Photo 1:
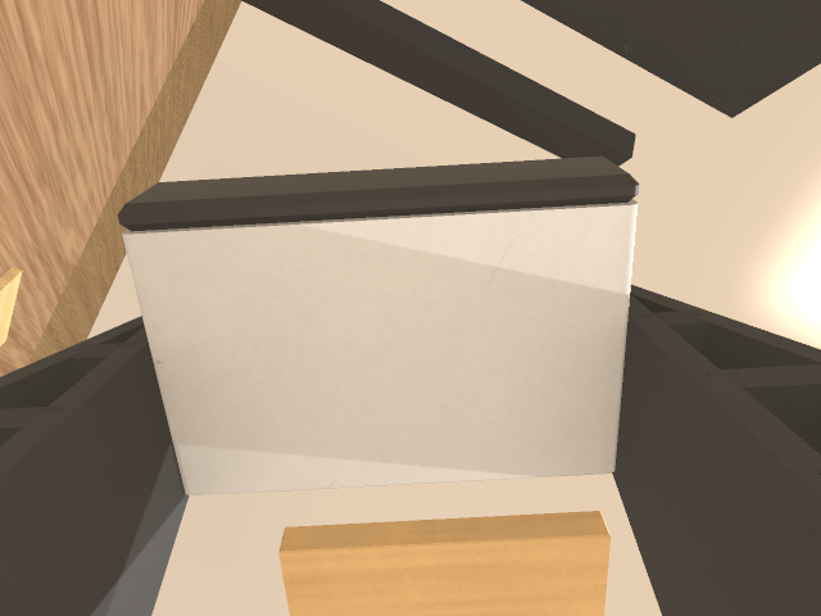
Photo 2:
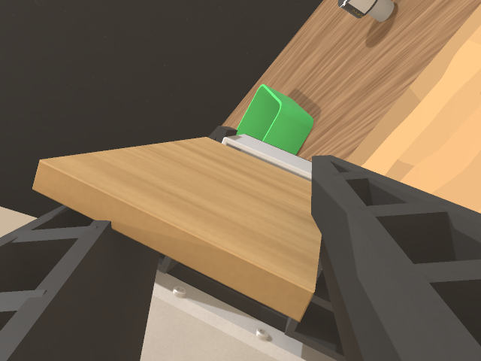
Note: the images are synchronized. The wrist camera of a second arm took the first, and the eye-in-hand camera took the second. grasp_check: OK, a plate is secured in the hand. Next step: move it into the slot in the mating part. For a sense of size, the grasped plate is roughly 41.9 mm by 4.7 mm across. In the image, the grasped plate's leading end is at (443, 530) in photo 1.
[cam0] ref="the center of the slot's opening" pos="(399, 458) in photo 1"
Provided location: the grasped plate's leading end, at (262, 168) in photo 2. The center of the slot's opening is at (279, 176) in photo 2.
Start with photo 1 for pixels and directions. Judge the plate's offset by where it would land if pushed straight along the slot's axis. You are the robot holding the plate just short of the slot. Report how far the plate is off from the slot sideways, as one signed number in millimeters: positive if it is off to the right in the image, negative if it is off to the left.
+4.8 mm
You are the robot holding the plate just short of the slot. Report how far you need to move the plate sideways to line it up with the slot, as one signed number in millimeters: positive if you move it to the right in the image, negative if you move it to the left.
-4.8 mm
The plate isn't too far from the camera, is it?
Yes, it is.
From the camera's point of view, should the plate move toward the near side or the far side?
Toward the near side.
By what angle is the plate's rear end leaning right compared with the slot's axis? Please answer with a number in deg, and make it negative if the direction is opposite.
0.0
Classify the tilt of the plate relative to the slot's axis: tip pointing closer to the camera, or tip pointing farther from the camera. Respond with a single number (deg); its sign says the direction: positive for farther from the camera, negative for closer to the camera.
0.0
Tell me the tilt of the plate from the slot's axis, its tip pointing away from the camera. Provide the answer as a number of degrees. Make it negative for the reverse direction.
0.0
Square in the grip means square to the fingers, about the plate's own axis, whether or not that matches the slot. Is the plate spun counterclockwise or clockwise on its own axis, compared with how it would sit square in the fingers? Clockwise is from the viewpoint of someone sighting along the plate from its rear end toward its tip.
clockwise
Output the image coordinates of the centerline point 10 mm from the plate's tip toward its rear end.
(445, 588)
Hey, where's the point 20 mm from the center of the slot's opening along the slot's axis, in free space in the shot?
(409, 585)
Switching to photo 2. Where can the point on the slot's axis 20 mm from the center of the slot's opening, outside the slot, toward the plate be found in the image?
(269, 185)
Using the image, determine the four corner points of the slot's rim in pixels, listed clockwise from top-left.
(226, 143), (342, 192), (333, 210), (220, 160)
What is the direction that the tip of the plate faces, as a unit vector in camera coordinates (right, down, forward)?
[0.24, -0.15, 0.96]
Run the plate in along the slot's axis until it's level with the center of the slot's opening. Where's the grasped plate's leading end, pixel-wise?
(269, 163)
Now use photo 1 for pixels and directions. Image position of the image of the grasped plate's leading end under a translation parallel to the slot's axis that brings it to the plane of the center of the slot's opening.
(439, 442)
